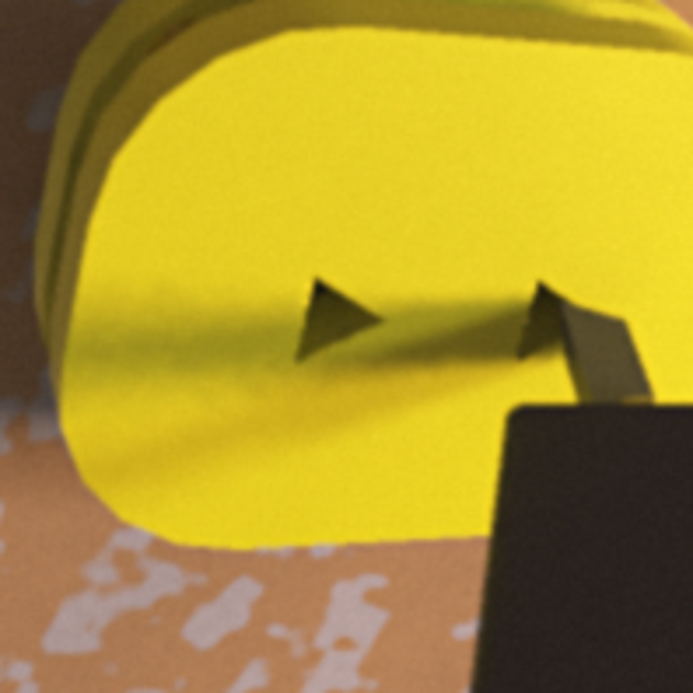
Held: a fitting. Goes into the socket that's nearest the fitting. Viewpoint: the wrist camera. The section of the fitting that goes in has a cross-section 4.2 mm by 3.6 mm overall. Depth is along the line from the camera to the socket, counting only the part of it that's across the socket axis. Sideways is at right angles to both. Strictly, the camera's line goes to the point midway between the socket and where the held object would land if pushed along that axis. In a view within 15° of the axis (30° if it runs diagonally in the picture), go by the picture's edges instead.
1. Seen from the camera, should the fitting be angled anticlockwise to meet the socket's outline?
No
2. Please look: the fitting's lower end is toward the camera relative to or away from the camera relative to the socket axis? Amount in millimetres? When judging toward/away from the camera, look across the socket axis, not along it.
1 mm away
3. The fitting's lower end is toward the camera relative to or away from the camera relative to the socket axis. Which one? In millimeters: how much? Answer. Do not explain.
1 mm away
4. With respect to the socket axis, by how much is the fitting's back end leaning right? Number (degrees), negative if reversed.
-11
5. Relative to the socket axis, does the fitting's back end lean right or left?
left
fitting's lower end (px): [583, 325]
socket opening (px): [550, 321]
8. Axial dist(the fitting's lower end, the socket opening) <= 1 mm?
yes
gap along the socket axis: 0 mm
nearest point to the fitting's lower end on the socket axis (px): [554, 326]
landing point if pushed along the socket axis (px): [579, 321]
